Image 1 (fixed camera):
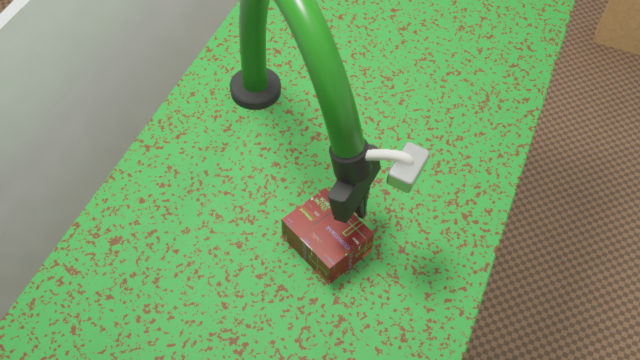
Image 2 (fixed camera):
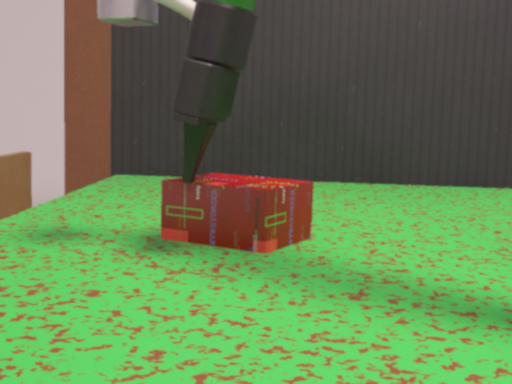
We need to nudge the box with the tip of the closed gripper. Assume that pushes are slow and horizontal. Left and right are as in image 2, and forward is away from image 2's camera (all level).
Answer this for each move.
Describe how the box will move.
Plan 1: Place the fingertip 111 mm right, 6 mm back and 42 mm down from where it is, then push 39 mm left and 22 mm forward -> It slides along with almost no turn.
